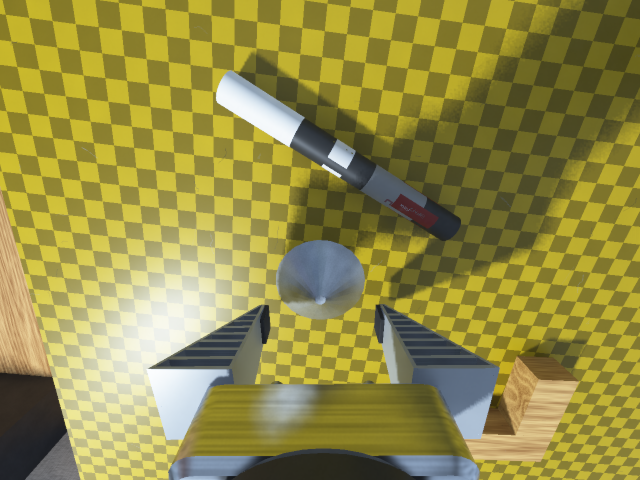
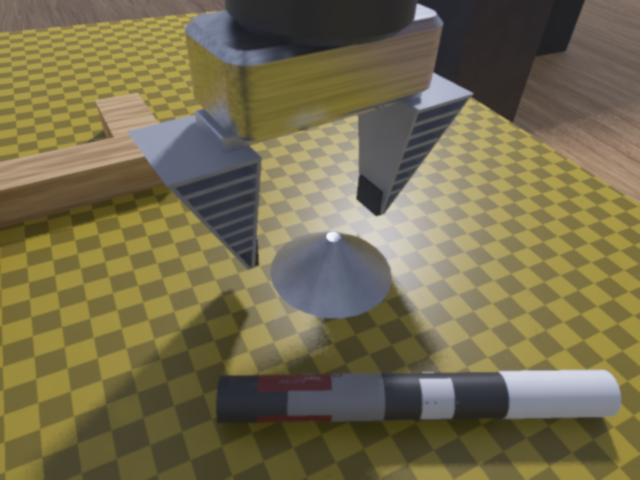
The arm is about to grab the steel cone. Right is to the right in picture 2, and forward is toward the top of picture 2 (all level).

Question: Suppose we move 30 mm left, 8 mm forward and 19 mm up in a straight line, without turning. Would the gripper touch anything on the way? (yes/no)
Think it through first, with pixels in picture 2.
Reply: Path of the gripper's tip: (311, 230) to (246, 185)
Height above the table: 14 mm to 33 mm
Nothing is in the way.
Answer: no
